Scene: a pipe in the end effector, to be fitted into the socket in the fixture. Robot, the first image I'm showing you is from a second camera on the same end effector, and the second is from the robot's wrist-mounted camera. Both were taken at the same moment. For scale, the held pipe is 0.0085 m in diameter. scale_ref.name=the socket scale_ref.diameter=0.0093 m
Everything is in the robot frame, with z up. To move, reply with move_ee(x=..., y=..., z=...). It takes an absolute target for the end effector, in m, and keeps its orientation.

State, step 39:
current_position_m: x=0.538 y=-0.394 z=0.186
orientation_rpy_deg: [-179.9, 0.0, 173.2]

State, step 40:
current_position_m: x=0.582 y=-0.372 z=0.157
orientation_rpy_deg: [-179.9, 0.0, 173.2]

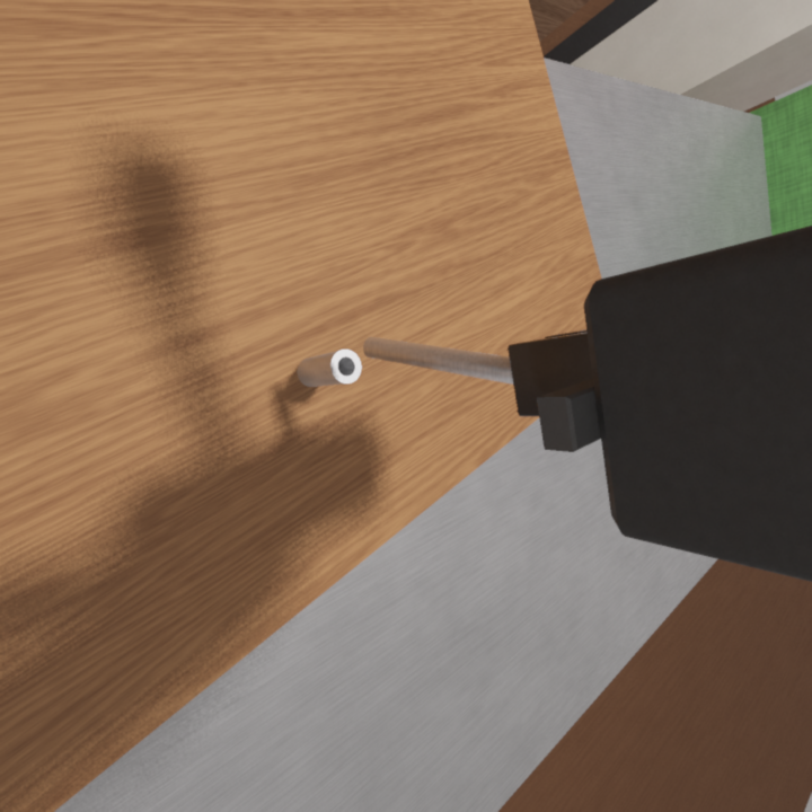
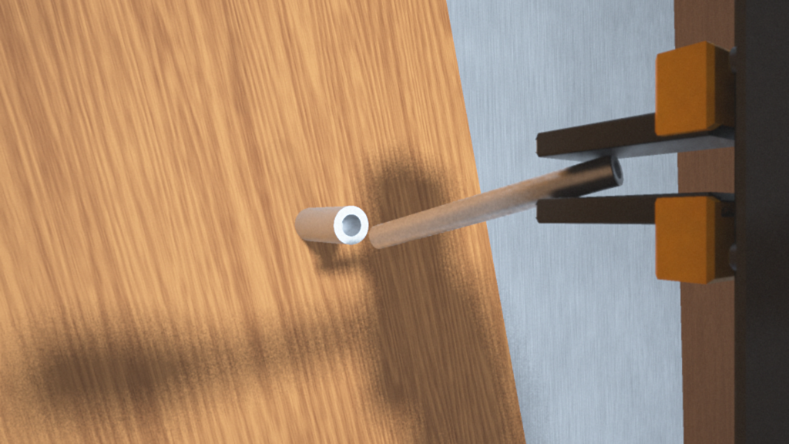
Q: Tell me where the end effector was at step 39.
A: x=0.538 y=-0.394 z=0.186
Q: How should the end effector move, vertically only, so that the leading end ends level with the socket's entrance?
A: move_ee(x=0.582, y=-0.372, z=0.127)
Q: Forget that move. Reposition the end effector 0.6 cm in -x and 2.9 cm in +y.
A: move_ee(x=0.576, y=-0.343, z=0.157)
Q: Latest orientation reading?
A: [-179.9, 0.0, 173.2]
